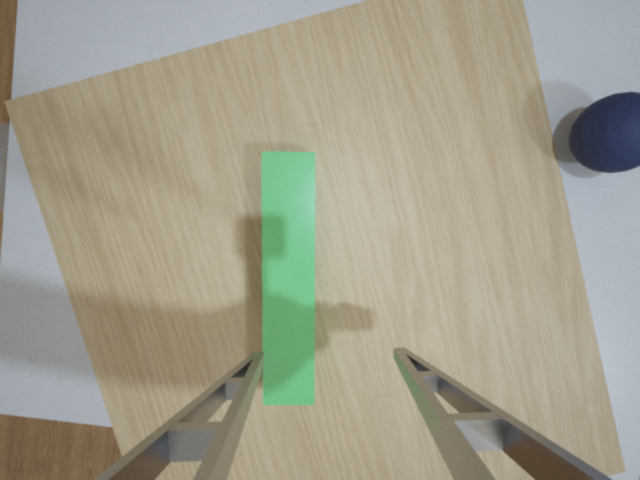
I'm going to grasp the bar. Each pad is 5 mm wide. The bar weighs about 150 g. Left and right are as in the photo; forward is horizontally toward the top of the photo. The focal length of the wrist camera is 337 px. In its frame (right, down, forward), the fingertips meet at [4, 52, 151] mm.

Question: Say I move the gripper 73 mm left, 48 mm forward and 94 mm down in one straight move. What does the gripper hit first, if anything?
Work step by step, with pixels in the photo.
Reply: Path of the gripper's tip: [328, 355] to [222, 236]
Height above the table: 133 mm to 39 mm
Nothing is in the way.
Answer: Nothing
